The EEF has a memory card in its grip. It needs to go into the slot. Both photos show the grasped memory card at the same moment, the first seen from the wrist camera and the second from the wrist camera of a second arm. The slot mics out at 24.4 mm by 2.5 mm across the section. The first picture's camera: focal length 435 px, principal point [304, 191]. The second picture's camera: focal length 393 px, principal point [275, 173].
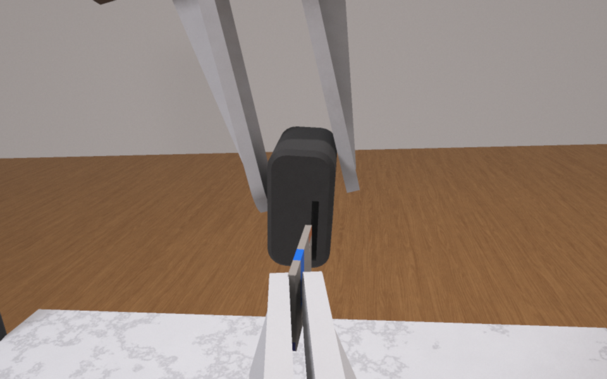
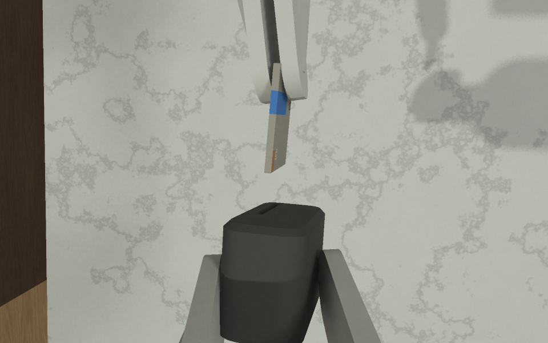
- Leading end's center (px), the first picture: [308, 257]
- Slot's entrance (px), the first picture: [314, 231]
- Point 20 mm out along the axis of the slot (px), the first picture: [309, 262]
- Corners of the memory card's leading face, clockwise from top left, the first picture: [305, 224], [311, 225], [311, 289], [305, 288]
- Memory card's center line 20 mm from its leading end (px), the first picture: [299, 290]
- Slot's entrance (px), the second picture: [268, 208]
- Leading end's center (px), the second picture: [275, 168]
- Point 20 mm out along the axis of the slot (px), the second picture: [272, 146]
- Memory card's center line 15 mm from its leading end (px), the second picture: [279, 122]
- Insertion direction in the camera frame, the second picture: [-0.06, 1.00, 0.07]
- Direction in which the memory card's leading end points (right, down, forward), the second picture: [-0.09, 0.98, 0.15]
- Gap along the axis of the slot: 13 mm
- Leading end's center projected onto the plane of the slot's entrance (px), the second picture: [273, 207]
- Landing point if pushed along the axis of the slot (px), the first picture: [311, 238]

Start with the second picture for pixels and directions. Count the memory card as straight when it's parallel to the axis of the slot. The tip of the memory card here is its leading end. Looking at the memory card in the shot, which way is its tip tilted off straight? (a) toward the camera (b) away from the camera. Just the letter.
b

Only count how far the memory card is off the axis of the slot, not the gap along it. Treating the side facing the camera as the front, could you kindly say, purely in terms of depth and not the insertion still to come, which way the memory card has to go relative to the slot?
Toward the front

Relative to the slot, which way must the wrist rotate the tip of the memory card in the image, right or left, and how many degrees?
Right, 2 degrees

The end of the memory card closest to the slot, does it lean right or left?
It leans left.

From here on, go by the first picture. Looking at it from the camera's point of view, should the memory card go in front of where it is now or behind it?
front

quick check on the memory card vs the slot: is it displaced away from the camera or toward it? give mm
away from the camera, 3 mm
